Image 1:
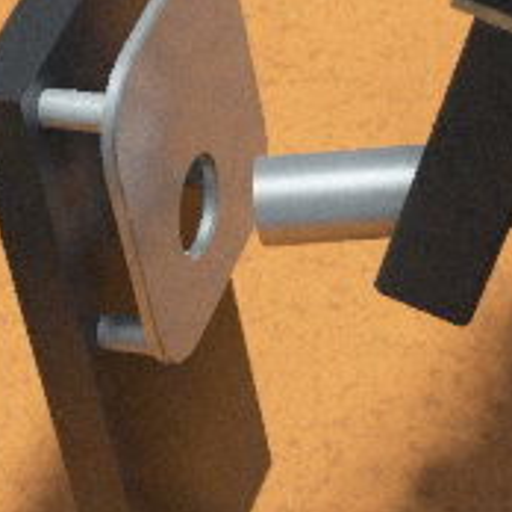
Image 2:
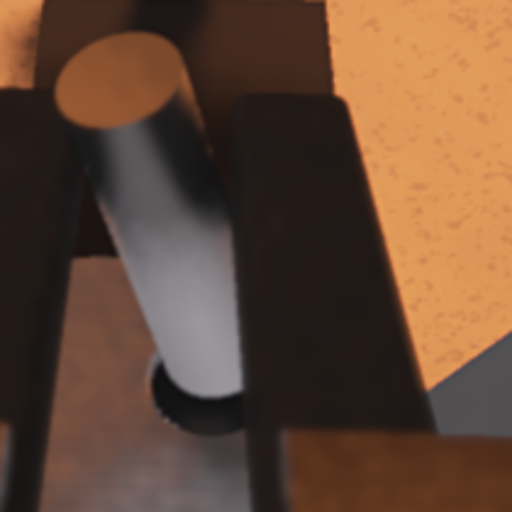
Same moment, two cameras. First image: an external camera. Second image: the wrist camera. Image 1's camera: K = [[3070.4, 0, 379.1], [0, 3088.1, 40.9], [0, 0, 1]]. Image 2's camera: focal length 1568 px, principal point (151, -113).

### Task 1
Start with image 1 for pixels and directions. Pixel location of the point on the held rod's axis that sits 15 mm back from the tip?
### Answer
(370, 193)
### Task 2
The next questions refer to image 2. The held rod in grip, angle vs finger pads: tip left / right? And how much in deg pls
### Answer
right, 15 degrees
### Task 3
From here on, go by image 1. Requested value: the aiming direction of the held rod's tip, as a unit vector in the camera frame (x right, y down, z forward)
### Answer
[-0.99, 0.08, 0.12]
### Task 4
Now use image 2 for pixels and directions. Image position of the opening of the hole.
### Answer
(209, 380)
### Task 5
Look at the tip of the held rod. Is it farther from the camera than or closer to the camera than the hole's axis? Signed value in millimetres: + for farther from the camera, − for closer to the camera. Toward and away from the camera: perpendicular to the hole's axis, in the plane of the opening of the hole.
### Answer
-3
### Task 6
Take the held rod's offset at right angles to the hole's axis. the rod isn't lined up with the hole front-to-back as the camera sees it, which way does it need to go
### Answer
back, away from the camera
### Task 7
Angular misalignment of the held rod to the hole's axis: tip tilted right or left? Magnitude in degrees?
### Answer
right, 15 degrees
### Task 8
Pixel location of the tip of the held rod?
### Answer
(219, 347)
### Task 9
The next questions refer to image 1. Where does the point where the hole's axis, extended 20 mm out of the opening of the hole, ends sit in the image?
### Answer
(336, 221)
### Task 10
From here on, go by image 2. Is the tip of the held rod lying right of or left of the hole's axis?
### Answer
right
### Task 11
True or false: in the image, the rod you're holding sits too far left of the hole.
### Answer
False
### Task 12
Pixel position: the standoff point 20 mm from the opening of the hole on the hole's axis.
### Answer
(215, 266)
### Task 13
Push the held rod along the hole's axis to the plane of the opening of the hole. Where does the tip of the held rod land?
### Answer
(216, 400)
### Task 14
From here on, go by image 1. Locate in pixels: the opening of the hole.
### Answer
(199, 205)
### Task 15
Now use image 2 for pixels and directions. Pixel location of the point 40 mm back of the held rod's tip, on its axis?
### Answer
(124, 93)
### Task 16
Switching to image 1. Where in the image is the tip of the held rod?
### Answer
(260, 201)
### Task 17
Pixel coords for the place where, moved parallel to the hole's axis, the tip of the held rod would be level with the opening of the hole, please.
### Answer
(194, 194)
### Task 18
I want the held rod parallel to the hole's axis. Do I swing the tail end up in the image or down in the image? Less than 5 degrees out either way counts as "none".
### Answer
down
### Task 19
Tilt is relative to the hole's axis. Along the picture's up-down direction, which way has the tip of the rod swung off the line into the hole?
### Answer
Downward
